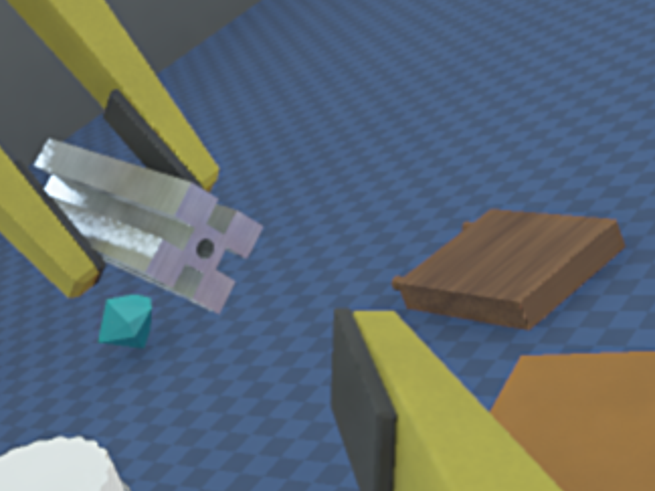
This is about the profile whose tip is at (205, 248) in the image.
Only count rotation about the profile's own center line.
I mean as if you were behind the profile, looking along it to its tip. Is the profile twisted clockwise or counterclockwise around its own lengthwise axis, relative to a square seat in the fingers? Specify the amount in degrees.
28° clockwise

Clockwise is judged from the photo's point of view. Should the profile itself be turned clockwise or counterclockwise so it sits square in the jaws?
clockwise

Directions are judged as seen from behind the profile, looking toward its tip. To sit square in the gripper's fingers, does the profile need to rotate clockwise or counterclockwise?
counterclockwise
